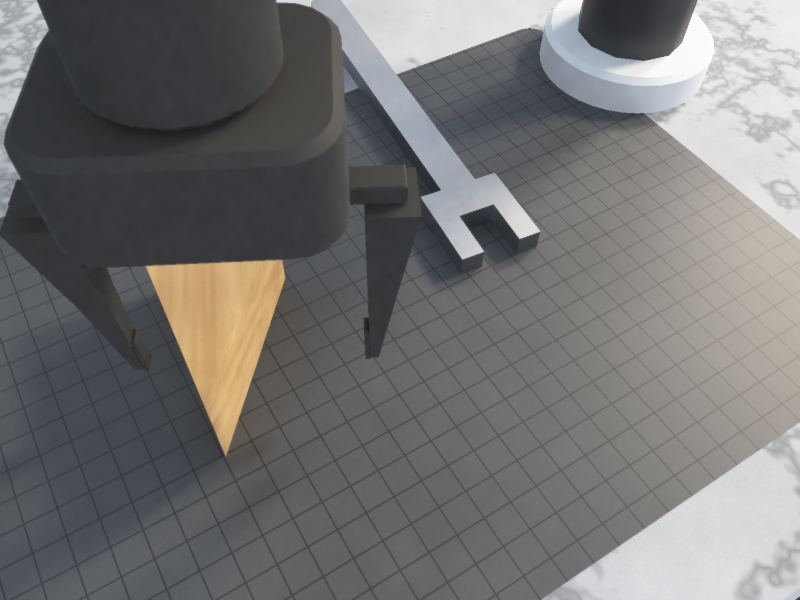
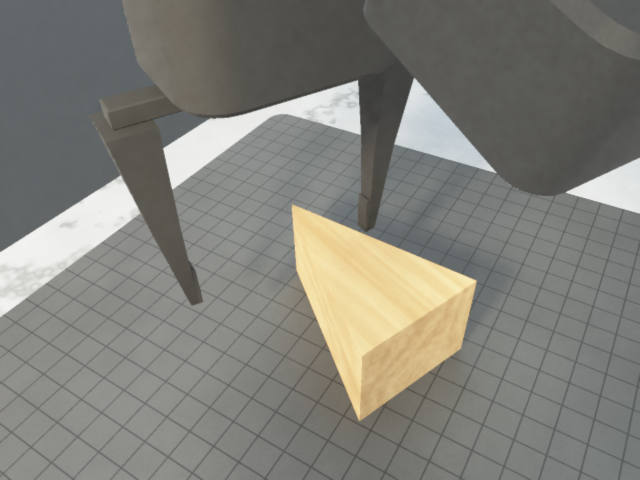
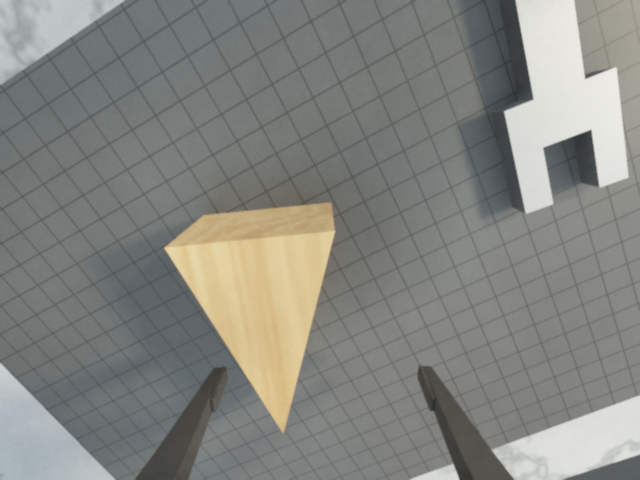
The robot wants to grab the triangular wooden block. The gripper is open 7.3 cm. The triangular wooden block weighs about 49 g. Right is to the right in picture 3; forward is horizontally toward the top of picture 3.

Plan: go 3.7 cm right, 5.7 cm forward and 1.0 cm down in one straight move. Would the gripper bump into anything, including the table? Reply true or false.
true
